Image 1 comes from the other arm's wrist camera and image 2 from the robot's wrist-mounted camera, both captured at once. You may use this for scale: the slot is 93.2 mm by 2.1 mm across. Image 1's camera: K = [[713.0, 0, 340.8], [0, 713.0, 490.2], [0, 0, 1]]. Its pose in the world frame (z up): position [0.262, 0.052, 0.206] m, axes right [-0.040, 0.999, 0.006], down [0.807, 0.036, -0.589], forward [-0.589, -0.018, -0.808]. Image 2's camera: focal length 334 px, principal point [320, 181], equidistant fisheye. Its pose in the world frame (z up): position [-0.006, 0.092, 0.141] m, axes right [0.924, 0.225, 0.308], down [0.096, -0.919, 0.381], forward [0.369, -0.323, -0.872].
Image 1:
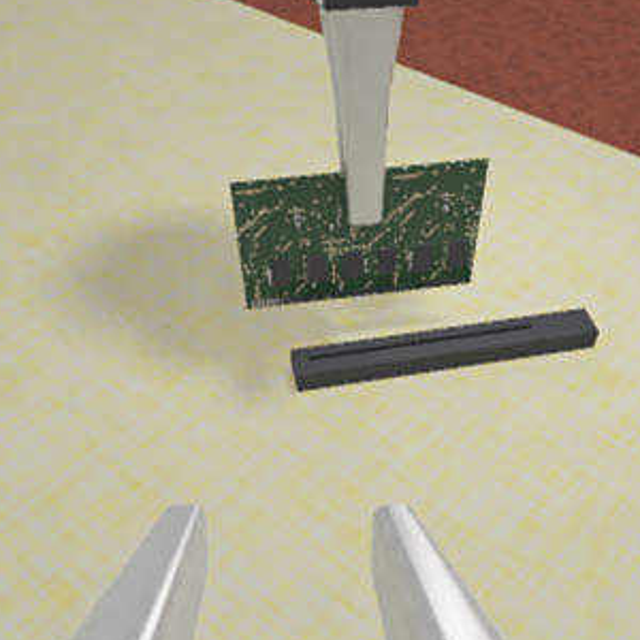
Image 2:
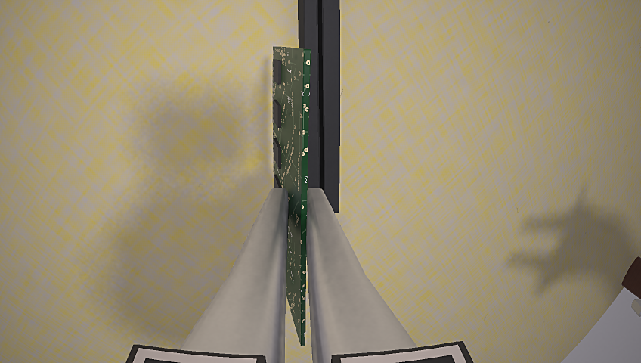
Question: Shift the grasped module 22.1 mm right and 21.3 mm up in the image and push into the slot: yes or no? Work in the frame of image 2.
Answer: No. Tilt the grasped module's back end 3 degrees right, pivoting on its leading end. Roll it 3 degrees counterclockwise, as seen from its back end. Then make that move, and guide it straight in.
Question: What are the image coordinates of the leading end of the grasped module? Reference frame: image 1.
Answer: [360, 295]
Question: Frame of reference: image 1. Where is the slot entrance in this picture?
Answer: [422, 341]
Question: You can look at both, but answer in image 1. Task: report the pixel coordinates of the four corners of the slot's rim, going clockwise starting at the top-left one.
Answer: [313, 355], [526, 324], [528, 328], [314, 359]
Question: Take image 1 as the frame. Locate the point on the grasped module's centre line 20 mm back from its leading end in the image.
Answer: [360, 252]
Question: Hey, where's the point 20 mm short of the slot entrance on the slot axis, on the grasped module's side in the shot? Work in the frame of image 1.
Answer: [427, 301]
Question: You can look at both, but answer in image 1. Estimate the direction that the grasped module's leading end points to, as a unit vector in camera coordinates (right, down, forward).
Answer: [0.01, 0.62, 0.78]
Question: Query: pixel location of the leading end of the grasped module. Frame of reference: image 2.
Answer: [275, 164]
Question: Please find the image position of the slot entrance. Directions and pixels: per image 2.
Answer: [321, 104]
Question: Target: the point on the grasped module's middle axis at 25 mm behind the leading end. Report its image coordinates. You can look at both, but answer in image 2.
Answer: [285, 191]
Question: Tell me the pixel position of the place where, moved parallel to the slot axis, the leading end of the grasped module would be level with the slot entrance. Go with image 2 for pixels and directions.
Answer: [271, 157]
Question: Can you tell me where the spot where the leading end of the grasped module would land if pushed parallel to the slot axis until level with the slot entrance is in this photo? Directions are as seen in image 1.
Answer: [359, 312]
